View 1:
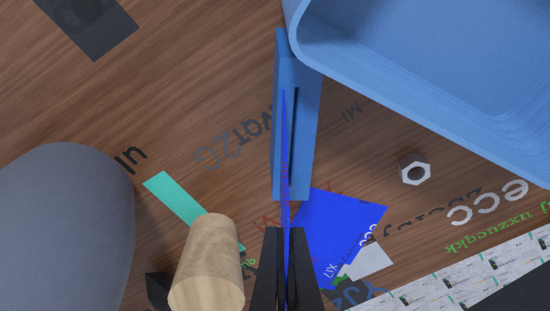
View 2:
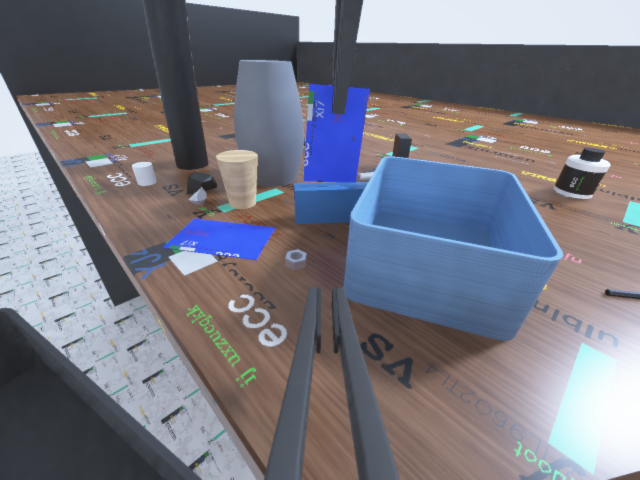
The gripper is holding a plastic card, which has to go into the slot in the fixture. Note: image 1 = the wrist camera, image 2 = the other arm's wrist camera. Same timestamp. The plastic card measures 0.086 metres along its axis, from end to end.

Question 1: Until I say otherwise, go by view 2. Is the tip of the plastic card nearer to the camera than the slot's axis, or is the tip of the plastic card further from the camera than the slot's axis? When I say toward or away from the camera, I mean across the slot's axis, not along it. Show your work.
View 2: tip at (329, 182), slot at (330, 185)
View 1: tip at (281, 143), slot at (292, 141)
Let g be the gap along the axis, d the offset away from view 2's camera, and s the offset to the right in view 2
s ≈ -0.9 mm
In view 2 it looks 3.6 mm out along the axis: 0.93 g + 0.38 d = 3.6
In view 1 it looks -5.0 mm across the axis (right is positive): -0.93 d + 0.36 s = -5.0
Solving: g = 1.8 mm, d = 5.0 mm
Answer: further
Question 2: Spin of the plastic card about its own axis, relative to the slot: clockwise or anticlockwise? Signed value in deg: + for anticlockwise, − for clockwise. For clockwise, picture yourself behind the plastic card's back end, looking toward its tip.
2
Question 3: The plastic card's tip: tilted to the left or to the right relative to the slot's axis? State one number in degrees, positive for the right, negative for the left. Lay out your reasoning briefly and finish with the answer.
Tip at (329, 182)
50 mm back along its center line: (335, 130)
If it were straight, that would be at (332, 130)
The difference has a component of 2.7 px to the right
At about 1.08 px/mm, that's 2.7 / 1.08 = 2.5 mm
Its back end leans asin(2.5 / 50) = 3° that way, so its tip points to the left
Answer: -3
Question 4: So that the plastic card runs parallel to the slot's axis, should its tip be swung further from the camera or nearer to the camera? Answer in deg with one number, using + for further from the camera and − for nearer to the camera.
3
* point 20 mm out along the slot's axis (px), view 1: (296, 167)
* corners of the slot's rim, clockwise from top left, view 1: (294, 90), (298, 90), (290, 185), (287, 185)
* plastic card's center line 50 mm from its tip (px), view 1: (283, 212)
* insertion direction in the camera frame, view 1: [-0.04, -0.57, 0.82]
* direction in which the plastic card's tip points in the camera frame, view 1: [0.00, -0.52, 0.85]
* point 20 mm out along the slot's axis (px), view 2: (331, 166)
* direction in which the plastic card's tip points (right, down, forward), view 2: [-0.08, 0.87, 0.49]
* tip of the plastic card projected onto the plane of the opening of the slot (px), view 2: (329, 183)
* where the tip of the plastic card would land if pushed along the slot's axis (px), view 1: (281, 141)
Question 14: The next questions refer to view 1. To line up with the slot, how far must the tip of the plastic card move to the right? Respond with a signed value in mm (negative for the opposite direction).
5.0
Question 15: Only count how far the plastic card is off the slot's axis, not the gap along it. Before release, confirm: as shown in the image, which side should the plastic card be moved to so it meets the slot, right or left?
Right
